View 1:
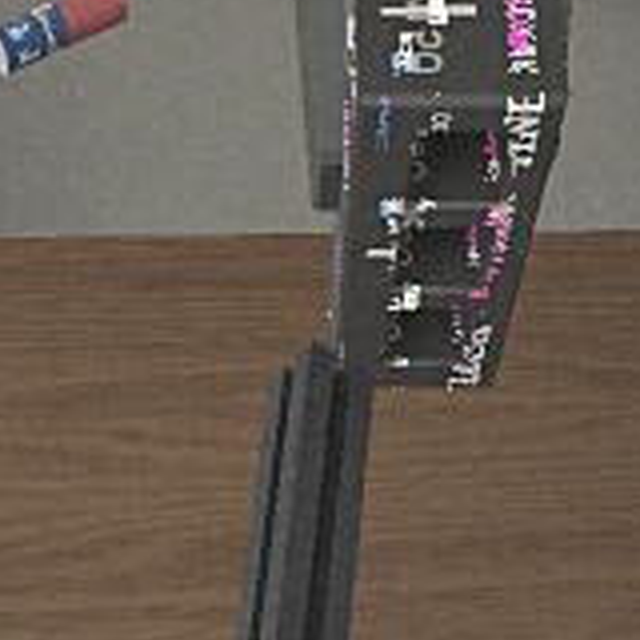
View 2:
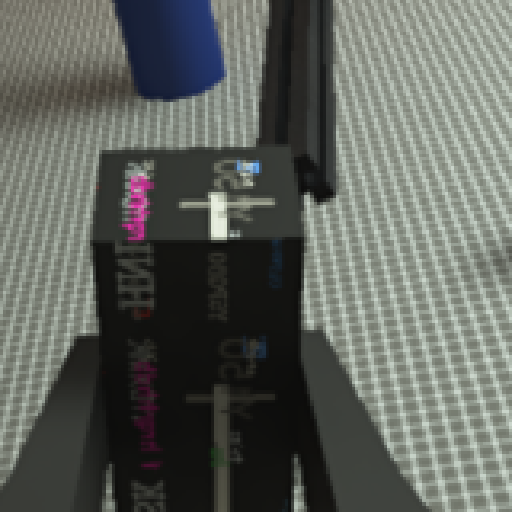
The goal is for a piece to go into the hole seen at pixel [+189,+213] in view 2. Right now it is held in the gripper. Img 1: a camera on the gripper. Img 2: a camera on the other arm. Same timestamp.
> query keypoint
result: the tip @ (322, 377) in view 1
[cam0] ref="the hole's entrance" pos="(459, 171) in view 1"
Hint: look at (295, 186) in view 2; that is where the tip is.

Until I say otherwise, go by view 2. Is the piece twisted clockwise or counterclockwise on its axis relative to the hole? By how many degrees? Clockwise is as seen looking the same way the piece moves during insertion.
Clockwise, 31°
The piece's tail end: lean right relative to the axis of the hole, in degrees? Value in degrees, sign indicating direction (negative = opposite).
6
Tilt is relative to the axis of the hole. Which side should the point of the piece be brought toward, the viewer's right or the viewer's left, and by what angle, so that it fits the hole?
The viewer's right, 6°
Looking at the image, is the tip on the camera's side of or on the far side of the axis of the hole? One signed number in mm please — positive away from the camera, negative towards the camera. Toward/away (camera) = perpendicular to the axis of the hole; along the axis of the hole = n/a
12.5
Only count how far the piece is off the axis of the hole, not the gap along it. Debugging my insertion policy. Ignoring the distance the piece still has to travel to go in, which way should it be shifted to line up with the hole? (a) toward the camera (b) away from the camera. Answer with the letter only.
a
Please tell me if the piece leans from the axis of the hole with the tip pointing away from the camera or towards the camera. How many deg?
Away, 1°
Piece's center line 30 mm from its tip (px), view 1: (298, 576)
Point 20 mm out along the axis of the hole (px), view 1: (465, 299)
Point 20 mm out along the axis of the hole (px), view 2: (188, 140)
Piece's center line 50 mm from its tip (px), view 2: (300, 43)
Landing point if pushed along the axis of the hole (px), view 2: (309, 273)
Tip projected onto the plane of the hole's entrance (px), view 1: (321, 234)
